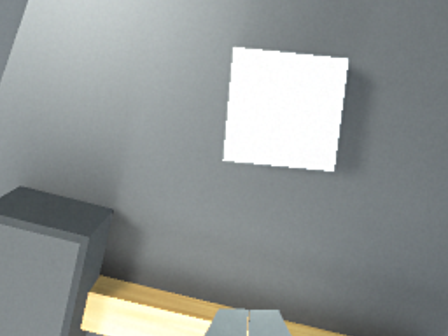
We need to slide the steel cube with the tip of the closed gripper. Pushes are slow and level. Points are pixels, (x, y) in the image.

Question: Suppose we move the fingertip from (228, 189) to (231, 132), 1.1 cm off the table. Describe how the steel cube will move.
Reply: It slides, and turns clockwise by about 15° (seen from above).
